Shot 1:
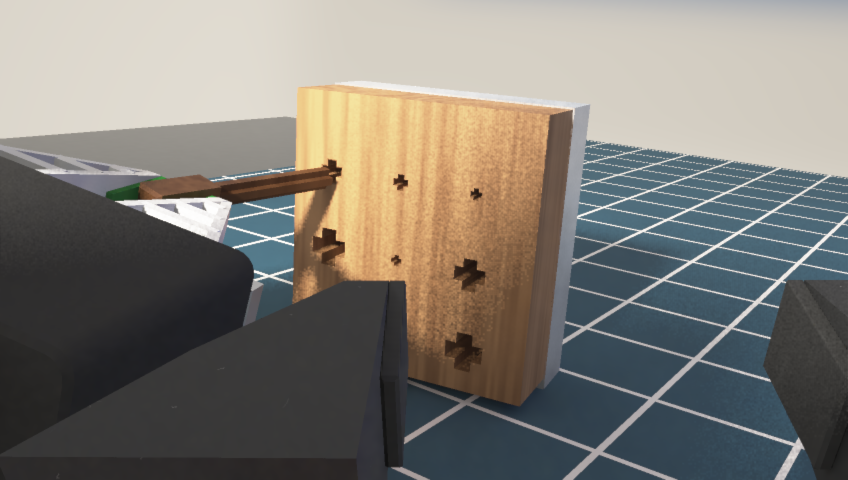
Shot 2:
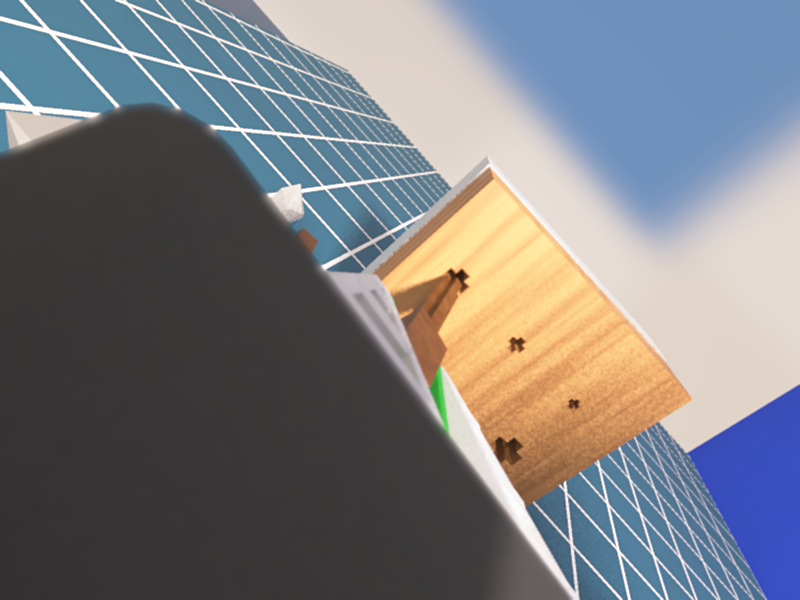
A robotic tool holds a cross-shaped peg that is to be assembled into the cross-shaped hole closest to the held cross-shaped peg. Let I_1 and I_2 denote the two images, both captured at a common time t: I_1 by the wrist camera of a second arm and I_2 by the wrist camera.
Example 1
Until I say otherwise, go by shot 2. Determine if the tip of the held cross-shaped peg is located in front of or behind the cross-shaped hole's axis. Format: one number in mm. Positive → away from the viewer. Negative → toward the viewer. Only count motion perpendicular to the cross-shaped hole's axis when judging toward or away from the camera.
+0.8

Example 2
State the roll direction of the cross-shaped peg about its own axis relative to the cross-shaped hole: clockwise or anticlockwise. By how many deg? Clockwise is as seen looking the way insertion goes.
12.9 deg clockwise

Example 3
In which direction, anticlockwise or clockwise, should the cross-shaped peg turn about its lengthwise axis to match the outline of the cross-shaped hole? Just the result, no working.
Anticlockwise

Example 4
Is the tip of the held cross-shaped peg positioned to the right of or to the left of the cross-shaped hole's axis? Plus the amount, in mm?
1.9 mm left

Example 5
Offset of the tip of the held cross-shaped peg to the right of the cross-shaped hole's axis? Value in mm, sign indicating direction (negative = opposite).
-1.9

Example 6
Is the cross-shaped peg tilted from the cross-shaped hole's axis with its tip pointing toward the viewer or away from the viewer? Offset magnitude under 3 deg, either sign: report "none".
Away

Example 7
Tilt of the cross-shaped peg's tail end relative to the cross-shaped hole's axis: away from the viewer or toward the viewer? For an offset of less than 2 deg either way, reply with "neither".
Toward

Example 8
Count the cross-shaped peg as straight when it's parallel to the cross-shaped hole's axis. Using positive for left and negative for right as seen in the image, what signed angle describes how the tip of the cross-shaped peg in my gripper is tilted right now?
-7.1°

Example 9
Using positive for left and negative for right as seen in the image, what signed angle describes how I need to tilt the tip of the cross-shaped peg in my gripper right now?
7.1°
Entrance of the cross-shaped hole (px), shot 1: (331, 171)
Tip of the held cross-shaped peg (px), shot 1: (325, 177)
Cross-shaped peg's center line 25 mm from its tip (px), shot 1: (273, 185)
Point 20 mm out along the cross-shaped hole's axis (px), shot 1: (299, 179)
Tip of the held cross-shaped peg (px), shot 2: (449, 287)
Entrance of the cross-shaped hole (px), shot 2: (455, 281)
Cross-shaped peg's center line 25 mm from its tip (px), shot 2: (435, 307)
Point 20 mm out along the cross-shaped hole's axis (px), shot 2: (454, 306)
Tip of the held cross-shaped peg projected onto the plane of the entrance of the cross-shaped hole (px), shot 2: (449, 284)
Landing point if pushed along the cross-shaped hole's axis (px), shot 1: (329, 176)

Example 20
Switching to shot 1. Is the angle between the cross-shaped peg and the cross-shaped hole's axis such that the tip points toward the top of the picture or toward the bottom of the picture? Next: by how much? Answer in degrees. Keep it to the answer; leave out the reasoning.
3.8 deg down
